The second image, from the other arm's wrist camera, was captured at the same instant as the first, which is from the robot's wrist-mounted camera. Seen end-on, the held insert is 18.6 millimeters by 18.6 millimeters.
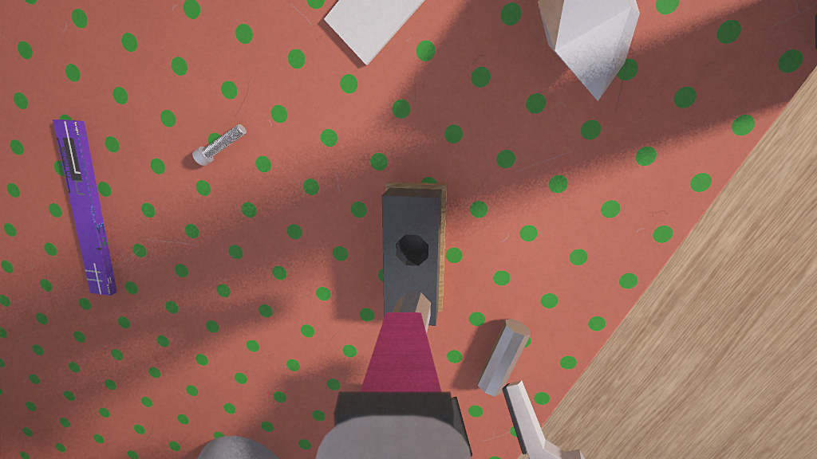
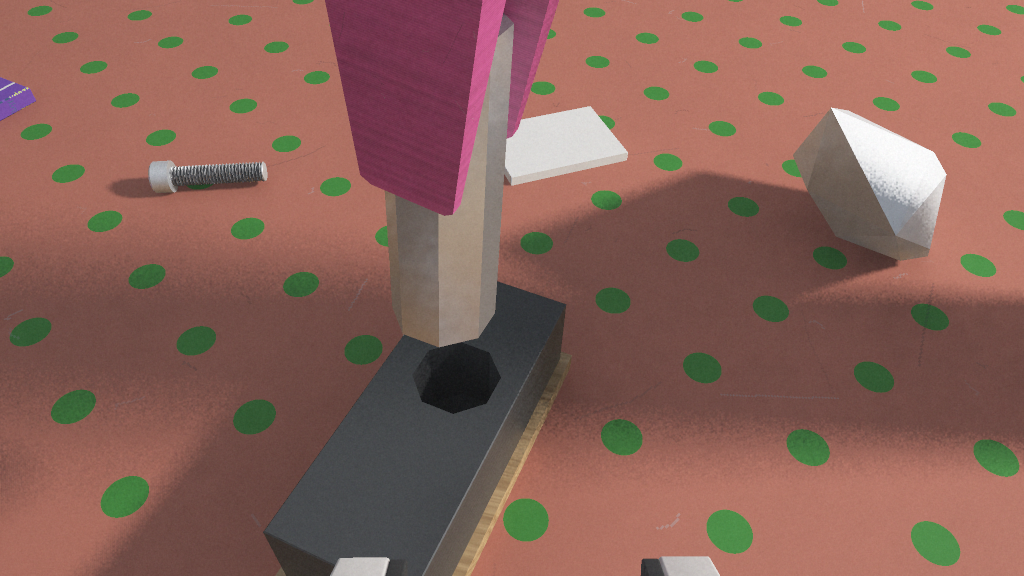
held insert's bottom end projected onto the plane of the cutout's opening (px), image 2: (452, 435)
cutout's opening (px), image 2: (456, 376)
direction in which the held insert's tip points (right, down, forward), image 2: [-0.06, 0.75, 0.66]

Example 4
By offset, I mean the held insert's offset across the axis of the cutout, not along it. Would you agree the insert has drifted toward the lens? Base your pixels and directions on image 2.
Yes

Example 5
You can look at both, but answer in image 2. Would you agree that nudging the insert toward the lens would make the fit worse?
Yes
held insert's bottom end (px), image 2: (443, 310)

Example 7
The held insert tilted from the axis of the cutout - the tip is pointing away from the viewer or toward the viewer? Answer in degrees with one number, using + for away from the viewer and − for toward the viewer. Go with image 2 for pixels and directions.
-5

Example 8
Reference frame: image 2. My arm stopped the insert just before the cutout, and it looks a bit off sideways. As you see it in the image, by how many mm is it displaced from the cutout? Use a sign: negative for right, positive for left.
+1.9 mm
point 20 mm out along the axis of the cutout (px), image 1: (407, 261)
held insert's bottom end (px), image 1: (413, 307)
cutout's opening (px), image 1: (412, 250)
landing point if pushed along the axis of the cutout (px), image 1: (422, 274)
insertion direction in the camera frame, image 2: [-0.02, 0.69, 0.73]
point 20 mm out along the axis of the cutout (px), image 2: (453, 326)
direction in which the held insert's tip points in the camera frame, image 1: [0.14, -0.20, 0.97]
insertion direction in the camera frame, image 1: [0.14, -0.30, 0.94]
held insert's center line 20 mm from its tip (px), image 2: (443, 228)
